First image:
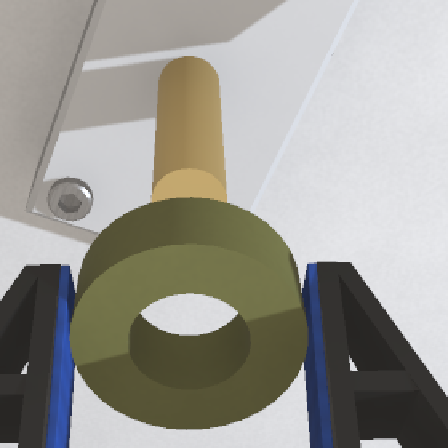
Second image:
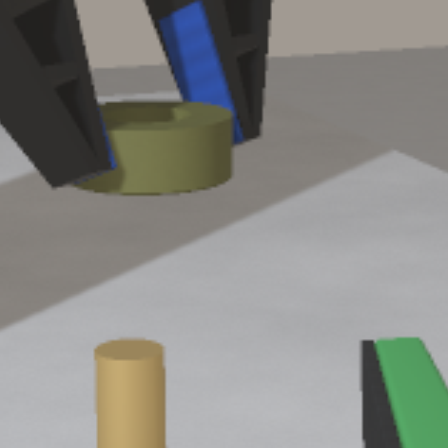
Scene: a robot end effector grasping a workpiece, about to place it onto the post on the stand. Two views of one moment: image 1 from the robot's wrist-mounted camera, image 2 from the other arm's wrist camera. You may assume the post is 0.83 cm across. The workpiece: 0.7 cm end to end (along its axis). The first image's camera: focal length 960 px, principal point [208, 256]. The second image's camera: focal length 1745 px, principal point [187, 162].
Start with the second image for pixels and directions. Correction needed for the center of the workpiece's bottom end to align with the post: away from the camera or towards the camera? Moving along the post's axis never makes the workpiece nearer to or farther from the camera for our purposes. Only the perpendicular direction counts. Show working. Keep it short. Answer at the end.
The second image: leading end at [148, 177], post at [129, 349]
The first image: leading end at [189, 290], post at [189, 201]
Let g be the gap along the axis, d the offset away from the second image's camera, and s the offset to the right in the second image
s ≈ 2.6 mm
In the second image it looks 19.7 mm out along the axis: 0.95 g + 0.31 d = 19.7
In the first image it looks 0.0 mm across the axis (right is positive): -0.68 d - 0.73 s = 0.0
Solving: g = 21.6 mm, d = -2.8 mm
Answer: away
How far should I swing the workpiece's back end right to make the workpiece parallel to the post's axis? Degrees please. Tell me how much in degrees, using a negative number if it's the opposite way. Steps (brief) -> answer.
Leading end at [148, 177]
10 mm back along its center line: [146, 91]
If it were straight, that would be at [146, 91]
The difference has a component of 0.0 px right
At about 8.84 px/mm, that's 0.0 / 8.84 = 0.0 mm
Its back end leans asin(0.0 / 10) = 0° that way
Answer: 0
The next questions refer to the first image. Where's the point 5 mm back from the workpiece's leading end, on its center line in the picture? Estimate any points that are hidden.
[189, 326]
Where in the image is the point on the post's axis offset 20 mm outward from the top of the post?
[189, 314]
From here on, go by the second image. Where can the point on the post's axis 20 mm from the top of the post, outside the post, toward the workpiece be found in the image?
[125, 185]
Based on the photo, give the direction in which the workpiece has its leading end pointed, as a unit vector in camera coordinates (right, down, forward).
[0.01, 0.98, 0.21]
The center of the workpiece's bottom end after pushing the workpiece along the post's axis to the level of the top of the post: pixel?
[151, 356]
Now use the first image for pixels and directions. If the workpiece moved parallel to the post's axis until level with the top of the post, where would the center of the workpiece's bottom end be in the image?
[188, 171]
